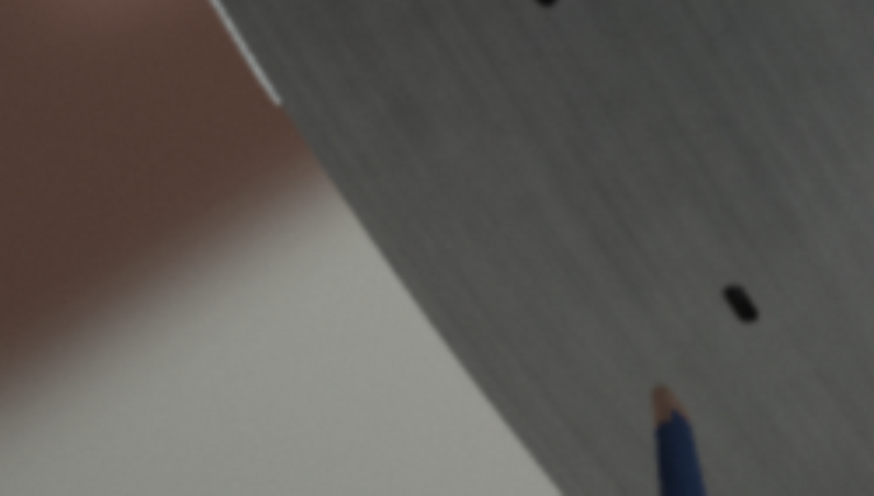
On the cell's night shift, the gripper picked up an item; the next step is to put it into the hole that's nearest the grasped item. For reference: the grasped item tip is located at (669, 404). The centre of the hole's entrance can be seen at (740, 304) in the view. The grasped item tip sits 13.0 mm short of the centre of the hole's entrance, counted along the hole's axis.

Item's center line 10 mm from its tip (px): (677, 452)
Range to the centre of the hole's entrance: 14.0 cm
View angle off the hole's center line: 32°
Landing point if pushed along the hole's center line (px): (674, 330)

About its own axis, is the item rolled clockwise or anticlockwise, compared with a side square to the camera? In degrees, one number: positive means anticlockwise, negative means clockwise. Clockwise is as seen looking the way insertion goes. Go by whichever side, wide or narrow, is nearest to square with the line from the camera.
+26

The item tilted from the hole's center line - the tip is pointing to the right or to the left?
Left

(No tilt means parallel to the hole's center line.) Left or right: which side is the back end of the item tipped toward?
Right

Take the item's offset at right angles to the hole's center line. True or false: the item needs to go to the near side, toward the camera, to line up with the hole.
True

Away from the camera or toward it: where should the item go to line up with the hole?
Toward it

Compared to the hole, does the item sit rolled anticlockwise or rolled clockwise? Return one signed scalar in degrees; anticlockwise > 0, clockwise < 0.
+3

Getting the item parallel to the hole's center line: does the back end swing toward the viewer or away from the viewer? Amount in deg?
Away, 11°

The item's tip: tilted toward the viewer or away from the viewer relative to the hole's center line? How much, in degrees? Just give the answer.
Away, 11°
